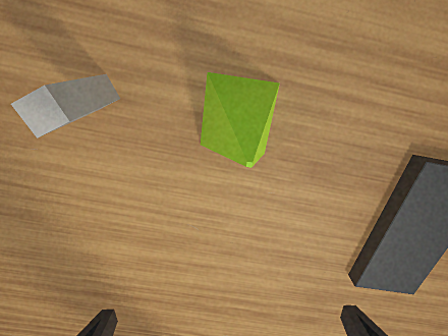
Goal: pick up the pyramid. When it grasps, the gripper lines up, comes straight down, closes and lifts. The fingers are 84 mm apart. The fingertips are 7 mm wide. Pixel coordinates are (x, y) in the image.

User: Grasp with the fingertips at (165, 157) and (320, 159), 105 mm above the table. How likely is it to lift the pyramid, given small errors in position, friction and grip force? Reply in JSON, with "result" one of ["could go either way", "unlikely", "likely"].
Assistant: {"result": "likely"}
